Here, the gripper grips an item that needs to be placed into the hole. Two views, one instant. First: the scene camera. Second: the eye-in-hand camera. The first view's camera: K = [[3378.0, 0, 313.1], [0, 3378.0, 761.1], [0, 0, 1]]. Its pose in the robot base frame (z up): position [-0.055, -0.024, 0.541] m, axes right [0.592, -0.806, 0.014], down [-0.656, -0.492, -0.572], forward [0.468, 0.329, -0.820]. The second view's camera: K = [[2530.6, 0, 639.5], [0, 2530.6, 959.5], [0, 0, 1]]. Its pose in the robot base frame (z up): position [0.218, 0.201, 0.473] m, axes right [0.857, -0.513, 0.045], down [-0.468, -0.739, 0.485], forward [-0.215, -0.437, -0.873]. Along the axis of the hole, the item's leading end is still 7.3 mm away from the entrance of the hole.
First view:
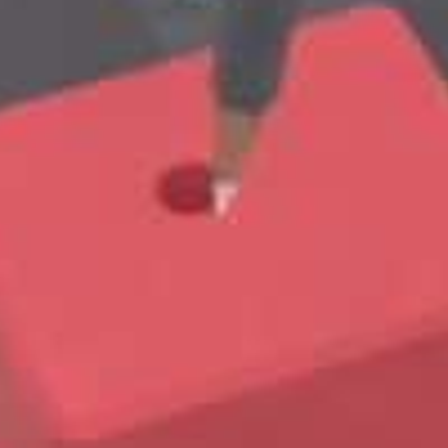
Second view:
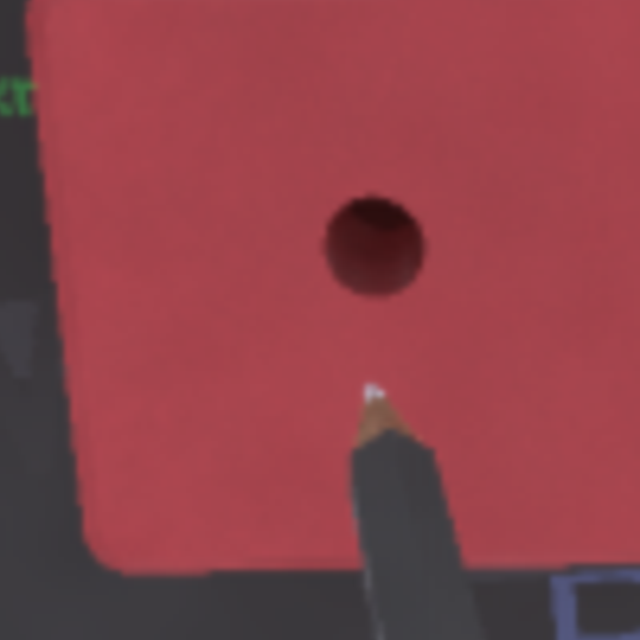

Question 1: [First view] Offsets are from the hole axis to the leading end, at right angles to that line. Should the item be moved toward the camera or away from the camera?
away from the camera

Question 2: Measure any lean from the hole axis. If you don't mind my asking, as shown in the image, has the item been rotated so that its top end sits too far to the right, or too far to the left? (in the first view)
Its top end sits 8° too far to the right.

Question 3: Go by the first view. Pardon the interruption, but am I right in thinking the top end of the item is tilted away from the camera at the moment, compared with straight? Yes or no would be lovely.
No

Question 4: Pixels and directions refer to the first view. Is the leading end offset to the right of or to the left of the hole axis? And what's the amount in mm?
right, 3.6 mm

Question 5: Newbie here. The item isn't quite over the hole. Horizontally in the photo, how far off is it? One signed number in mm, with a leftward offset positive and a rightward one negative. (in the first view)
-3.6 mm

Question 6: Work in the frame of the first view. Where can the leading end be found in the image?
(220,208)

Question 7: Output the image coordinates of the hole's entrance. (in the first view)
(190,188)

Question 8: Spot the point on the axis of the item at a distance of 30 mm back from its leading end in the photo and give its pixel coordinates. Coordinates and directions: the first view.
(256,28)

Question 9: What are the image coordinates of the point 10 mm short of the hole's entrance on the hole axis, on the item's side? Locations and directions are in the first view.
(189,130)

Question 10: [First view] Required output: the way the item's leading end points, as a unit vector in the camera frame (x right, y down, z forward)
[-0.16, 0.54, 0.82]

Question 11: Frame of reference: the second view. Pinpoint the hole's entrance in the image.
(374,247)

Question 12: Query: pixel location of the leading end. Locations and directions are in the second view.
(372,388)

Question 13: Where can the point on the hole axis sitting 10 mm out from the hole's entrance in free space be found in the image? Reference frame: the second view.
(369,274)

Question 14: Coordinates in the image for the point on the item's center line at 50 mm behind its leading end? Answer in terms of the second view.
(427,630)

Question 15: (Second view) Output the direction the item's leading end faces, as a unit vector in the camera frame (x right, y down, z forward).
[-0.17, -0.55, 0.82]

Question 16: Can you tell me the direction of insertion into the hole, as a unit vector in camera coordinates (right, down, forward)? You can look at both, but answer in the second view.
[-0.05, -0.48, 0.87]

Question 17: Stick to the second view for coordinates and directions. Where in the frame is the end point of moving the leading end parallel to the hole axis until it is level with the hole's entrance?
(376,366)

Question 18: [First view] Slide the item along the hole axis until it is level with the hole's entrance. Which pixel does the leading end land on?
(220,250)
